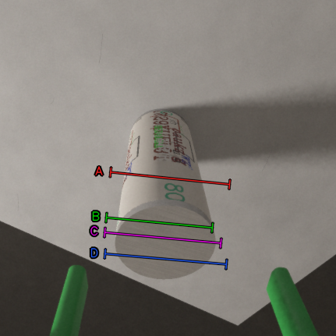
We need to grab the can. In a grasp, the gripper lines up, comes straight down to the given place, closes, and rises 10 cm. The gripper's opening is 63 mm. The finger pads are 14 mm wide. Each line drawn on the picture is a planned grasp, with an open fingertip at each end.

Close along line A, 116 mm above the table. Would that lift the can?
No
